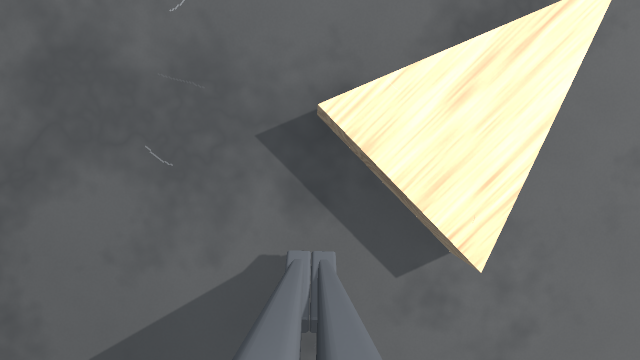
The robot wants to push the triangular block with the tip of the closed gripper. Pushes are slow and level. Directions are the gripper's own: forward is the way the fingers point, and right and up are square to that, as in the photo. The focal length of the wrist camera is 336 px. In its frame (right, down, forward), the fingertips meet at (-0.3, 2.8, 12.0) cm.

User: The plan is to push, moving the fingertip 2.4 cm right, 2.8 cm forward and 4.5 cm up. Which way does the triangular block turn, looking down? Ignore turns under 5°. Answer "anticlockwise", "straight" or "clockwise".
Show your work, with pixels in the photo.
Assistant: The push goes from (311, 257) to (383, 109).
In the photo, it goes mostly up.
The center of mass is at (457, 123).
The push's line passes left of the center of mass.
Pushing up, left of the center of mass, turns it clockwise.
Answer: clockwise

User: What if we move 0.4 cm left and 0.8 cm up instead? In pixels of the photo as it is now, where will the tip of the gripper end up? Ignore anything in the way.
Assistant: (300, 242)

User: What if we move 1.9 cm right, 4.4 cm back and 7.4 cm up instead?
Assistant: (470, 122)
